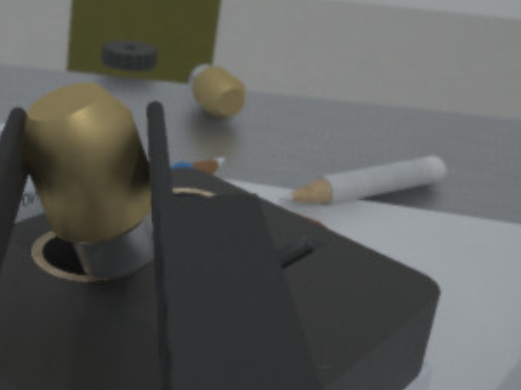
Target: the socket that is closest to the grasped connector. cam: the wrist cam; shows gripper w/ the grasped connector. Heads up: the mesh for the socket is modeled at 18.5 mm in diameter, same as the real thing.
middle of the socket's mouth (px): (83, 252)
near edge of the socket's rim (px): (80, 275)
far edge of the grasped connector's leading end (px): (124, 243)
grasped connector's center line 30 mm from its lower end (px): (79, 142)
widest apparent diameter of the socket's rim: 82 px
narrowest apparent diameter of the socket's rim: 43 px
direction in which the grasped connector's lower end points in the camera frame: [0.30, 0.88, 0.37]
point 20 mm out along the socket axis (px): (90, 171)
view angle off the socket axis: 59°
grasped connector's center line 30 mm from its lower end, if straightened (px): (138, 131)
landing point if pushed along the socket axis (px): (123, 270)
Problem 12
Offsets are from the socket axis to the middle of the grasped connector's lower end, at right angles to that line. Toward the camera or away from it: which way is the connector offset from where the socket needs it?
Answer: Toward
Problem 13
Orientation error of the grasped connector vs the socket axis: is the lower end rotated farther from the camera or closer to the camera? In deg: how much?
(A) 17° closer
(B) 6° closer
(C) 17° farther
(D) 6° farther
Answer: D
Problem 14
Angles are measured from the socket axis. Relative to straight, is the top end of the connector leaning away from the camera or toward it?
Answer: It leans 6 degrees toward the camera.
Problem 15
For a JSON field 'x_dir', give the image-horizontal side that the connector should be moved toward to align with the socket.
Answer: left
